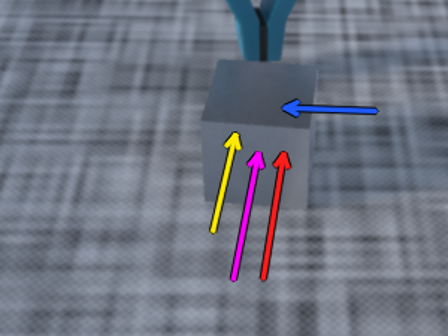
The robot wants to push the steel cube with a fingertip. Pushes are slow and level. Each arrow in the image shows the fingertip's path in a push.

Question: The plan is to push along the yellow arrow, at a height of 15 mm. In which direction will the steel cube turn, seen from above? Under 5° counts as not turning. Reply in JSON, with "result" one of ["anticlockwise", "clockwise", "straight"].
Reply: {"result": "clockwise"}

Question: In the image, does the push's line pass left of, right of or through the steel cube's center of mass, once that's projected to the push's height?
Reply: Left of it

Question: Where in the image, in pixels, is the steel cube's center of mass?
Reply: (261, 132)

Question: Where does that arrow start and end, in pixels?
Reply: From (212, 231) to (235, 135)
